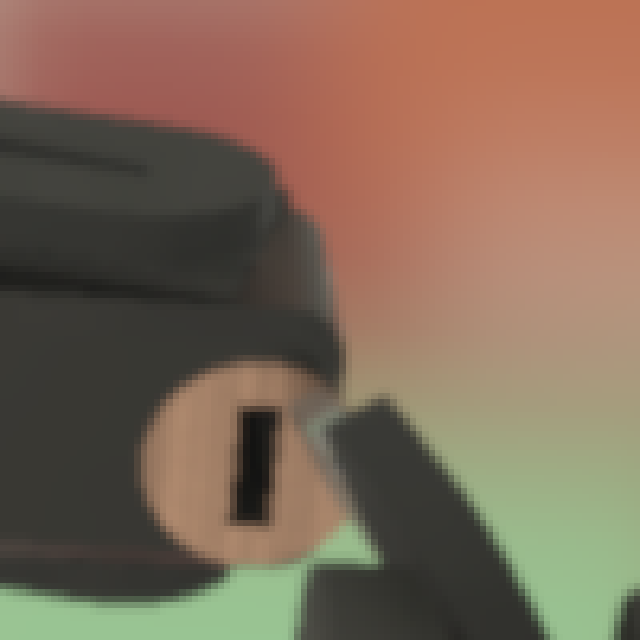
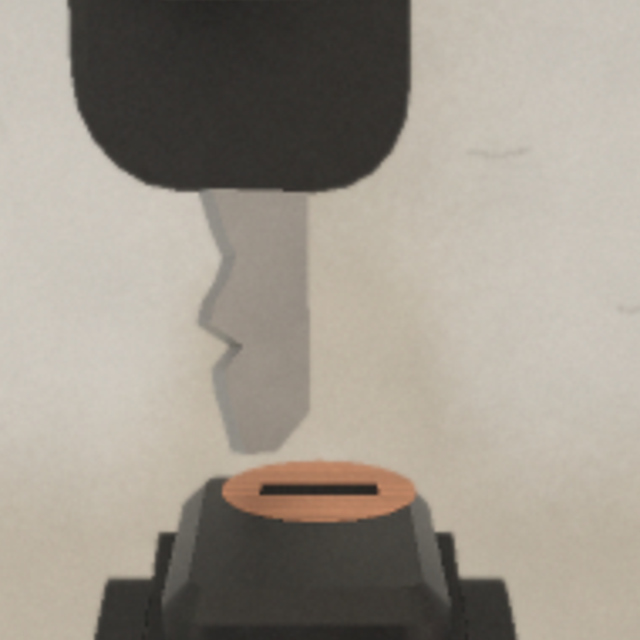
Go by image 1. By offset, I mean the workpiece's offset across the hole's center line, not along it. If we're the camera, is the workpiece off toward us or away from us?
toward us
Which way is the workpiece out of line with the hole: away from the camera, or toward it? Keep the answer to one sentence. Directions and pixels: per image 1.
It is out of line toward the camera.
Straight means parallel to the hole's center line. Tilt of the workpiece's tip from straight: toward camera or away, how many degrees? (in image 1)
Toward, 2°
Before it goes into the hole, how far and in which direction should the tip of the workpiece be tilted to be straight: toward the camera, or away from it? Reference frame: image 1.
2° away from the camera
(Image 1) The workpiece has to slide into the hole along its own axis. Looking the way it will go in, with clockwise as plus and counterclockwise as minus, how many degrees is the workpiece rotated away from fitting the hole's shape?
-28°
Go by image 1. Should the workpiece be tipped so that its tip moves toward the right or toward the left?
Its tip should move toward the right.
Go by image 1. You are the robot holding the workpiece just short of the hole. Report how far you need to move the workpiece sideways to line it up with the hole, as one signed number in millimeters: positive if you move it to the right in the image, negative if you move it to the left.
-4 mm
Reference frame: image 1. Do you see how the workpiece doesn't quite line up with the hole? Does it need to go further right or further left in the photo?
It needs to go further left.
